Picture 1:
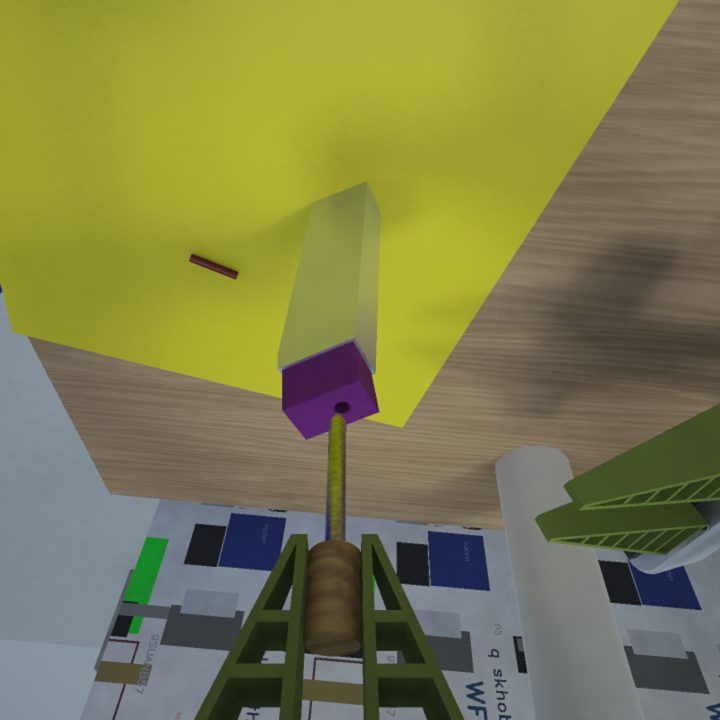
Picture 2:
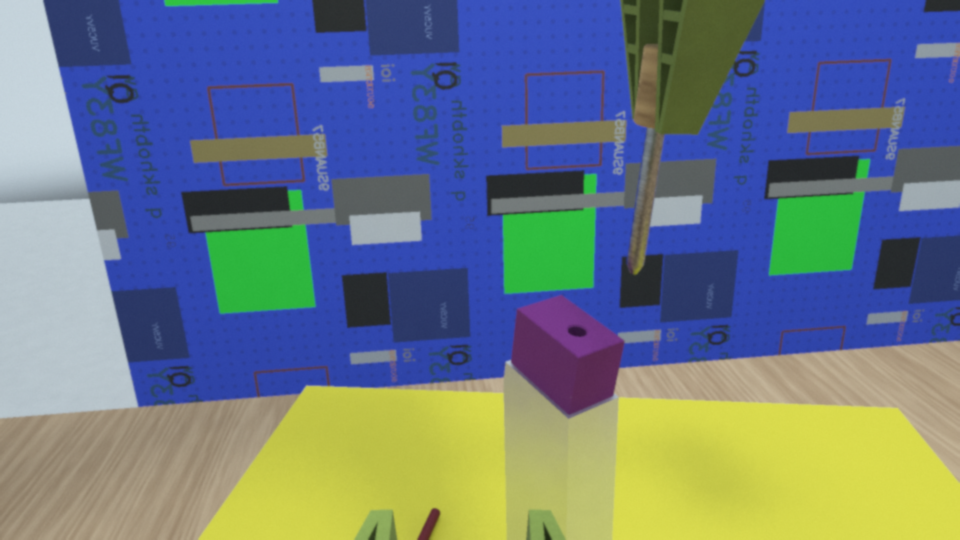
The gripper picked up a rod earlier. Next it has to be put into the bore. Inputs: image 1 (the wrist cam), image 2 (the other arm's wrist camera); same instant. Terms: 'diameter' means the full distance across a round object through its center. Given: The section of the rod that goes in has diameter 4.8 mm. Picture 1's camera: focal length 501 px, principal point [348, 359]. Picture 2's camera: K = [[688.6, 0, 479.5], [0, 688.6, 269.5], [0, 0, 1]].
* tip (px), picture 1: [337, 415]
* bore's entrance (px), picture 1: [342, 408]
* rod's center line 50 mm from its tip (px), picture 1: [334, 591]
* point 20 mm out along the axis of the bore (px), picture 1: [348, 456]
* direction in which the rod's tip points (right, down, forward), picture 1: [0.00, -0.65, 0.76]
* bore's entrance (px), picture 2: [577, 330]
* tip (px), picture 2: [633, 272]
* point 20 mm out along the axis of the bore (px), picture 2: [587, 269]
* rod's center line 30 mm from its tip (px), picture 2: [649, 168]
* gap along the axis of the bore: 16.9 mm
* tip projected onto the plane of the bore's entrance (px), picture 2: [623, 323]
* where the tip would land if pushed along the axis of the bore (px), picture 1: [333, 376]
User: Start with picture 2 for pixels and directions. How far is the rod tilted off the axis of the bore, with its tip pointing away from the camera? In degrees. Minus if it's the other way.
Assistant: -5
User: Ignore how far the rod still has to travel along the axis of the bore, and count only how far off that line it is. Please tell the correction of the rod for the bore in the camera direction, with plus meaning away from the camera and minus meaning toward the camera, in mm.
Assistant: -8.6 mm
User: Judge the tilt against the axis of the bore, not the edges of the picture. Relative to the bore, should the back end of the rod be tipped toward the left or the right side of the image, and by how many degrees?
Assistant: Toward the right side, 2 degrees
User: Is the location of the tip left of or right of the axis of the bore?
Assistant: right
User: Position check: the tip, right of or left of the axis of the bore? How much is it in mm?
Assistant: right, 12.4 mm
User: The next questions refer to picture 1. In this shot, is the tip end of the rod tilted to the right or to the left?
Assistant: It's tilted to the right.
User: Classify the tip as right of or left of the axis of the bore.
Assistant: left
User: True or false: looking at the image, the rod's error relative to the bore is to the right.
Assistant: False
